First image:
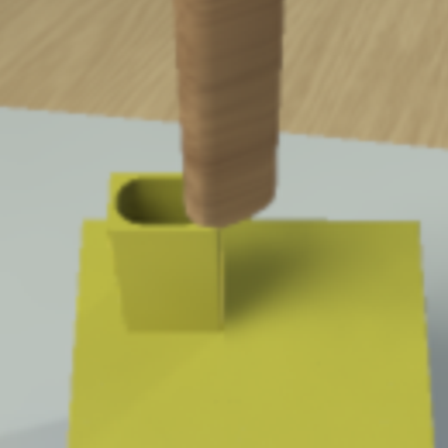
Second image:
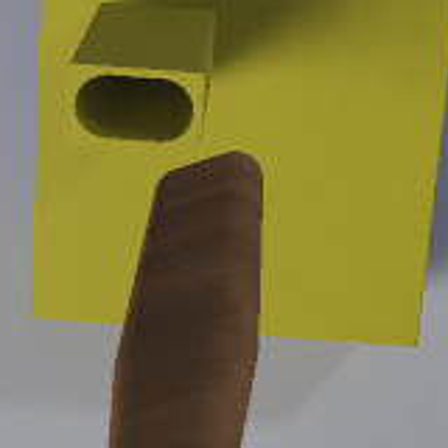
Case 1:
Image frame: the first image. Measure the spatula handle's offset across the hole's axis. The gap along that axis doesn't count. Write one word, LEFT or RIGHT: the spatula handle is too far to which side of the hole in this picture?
RIGHT

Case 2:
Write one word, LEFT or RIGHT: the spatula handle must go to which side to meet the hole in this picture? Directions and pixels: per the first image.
LEFT

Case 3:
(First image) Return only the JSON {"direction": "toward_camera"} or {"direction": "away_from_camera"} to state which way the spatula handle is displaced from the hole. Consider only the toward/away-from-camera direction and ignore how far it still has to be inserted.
{"direction": "toward_camera"}

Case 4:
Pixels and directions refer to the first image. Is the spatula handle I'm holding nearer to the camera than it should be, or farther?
It's nearer than it should be.

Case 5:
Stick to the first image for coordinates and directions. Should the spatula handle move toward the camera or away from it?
away

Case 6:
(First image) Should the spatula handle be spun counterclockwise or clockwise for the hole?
Clockwise
